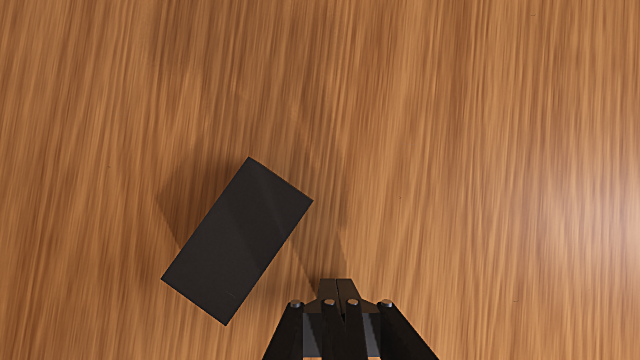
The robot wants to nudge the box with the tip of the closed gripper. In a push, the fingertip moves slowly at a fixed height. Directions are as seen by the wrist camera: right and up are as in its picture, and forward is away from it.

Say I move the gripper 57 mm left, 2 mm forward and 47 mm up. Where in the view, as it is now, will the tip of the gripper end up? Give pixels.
(238, 213)

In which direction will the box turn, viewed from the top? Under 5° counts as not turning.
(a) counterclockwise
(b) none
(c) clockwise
a

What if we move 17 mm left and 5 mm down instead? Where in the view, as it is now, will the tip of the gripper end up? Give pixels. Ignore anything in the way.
(306, 304)
